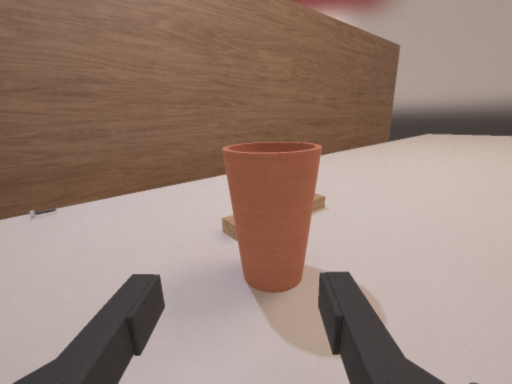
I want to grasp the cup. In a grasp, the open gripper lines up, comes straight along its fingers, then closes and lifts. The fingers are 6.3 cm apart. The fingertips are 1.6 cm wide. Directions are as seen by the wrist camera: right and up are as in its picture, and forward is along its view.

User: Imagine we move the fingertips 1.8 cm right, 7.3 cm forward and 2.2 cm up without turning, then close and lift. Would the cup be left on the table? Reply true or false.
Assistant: false

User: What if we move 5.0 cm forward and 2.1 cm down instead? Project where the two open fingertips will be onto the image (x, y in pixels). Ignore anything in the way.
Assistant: [194, 293] and [298, 292]
